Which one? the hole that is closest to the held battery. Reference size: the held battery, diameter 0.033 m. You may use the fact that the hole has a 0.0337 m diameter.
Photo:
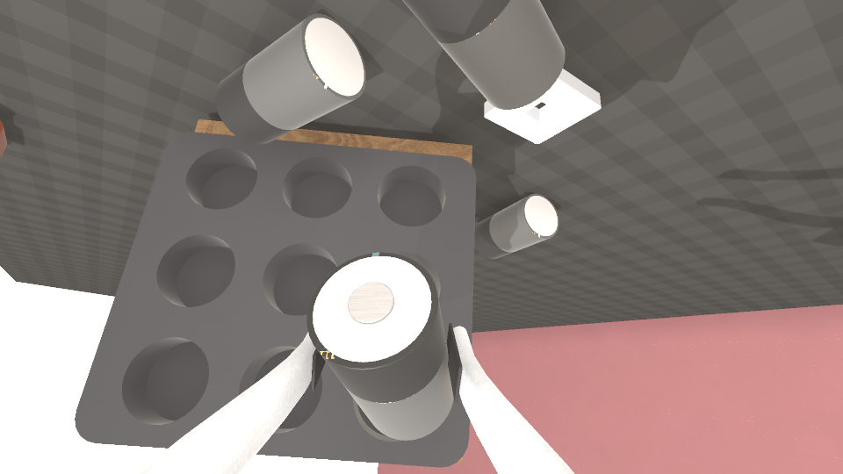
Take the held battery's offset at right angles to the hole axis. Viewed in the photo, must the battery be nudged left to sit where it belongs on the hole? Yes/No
Yes

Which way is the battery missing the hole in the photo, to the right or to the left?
It's missing it to the right.

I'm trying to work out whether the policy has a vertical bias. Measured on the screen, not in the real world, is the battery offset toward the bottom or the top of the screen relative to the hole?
Top

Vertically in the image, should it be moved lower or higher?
Lower

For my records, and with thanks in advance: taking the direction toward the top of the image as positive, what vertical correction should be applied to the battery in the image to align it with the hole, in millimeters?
-2.5 mm

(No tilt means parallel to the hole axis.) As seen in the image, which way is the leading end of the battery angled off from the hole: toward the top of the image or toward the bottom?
bottom

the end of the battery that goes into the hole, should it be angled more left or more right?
left

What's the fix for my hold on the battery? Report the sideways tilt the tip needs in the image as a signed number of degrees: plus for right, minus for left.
-10.5°
